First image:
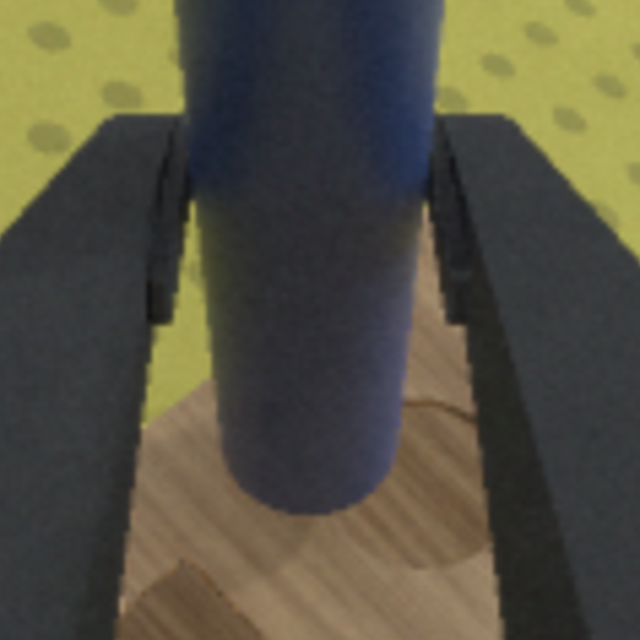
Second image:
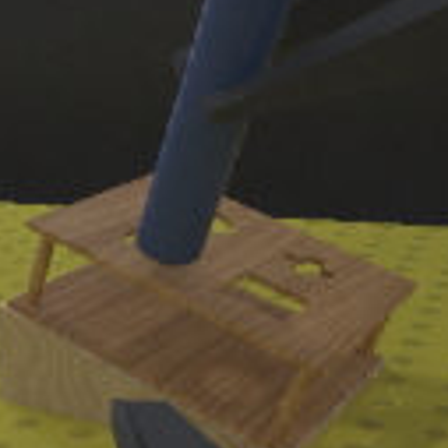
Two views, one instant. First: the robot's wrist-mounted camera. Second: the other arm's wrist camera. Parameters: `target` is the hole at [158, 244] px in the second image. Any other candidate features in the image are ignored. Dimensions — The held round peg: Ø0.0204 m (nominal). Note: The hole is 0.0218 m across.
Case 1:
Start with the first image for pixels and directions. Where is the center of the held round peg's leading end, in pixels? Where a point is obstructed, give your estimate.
[309, 442]
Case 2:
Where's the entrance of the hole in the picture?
[420, 481]
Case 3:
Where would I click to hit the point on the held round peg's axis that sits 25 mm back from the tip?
[309, 334]
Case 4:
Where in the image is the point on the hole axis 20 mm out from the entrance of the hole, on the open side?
[447, 412]
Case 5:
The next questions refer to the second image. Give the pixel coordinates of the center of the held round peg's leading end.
[166, 251]
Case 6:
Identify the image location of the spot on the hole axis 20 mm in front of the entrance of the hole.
[178, 184]
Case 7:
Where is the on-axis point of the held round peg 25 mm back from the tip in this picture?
[191, 174]
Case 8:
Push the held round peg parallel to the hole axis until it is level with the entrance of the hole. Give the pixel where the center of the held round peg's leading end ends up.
[162, 263]
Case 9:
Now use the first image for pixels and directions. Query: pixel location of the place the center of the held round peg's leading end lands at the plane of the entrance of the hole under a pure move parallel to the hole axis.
[306, 455]
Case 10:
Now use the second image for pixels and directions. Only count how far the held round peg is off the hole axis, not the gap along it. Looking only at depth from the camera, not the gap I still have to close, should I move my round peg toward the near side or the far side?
Toward the far side.
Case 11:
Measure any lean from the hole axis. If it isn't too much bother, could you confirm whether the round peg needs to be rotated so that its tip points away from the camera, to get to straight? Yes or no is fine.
No
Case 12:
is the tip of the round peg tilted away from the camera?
yes
